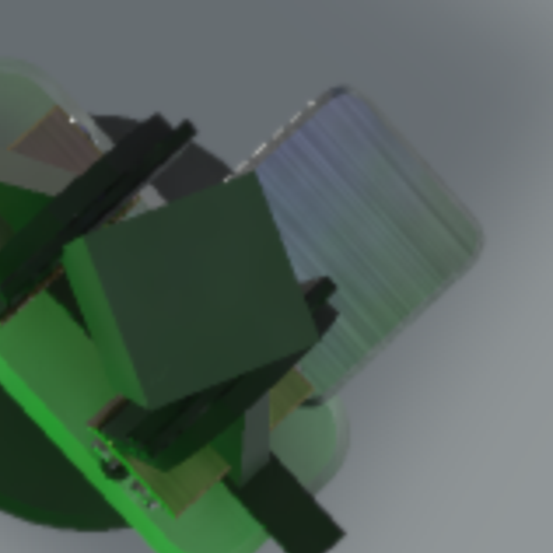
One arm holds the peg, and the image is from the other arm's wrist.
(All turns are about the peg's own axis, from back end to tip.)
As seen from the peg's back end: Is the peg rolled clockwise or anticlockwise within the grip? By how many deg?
anticlockwise, 21 degrees
